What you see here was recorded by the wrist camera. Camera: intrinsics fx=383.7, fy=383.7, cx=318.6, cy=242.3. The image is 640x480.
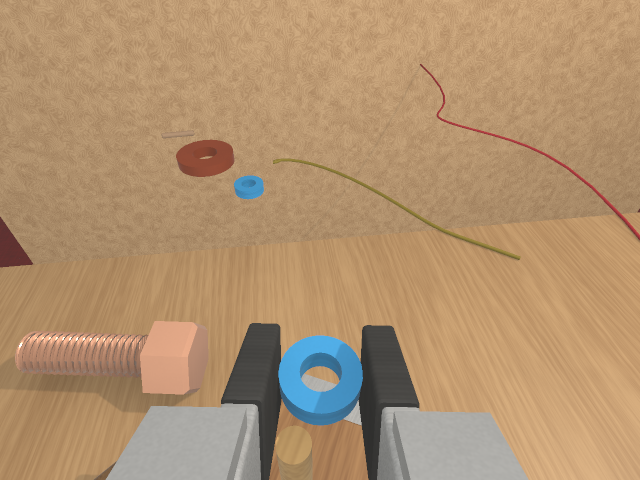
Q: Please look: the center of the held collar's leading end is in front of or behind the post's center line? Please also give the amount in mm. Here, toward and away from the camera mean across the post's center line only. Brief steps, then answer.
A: Leading end at (320, 384), post at (293, 444)
Gap along the axis ≈ 3.3 mm
Pushed straight on, it lands at (320, 390)
Its miss has a component of 52.6 px away from the viewer
Scale that way ≈ 3.59 px/mm
Offset = 52.6 / 3.59 = 14.7 mm
=> behind, 14.7 mm

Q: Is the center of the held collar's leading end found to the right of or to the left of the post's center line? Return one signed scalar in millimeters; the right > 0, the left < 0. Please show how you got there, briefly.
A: Leading end at (320, 384), post at (293, 444)
Gap along the axis ≈ 3.3 mm
Pushed straight on, it lands at (320, 390)
Its miss has a component of 28.1 px to the right
Scale that way ≈ 3.58 px/mm
Offset = 28.1 / 3.58 = 7.8 mm
=> +7.8

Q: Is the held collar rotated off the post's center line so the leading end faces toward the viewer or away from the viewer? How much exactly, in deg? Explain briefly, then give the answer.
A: If it were straight, the held collar would be seen about 28° from end-on
It's seen about 27° from end-on
Its top leans 28 - 27 = 1° toward the viewer, so its leading end points away from the viewer
=> away, 1°
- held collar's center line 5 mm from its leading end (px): (320, 375)
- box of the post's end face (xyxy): [275, 425, 311, 464]
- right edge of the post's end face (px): (311, 443)
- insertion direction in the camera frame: [-0.01, 0.74, 0.67]
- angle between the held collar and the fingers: 64°
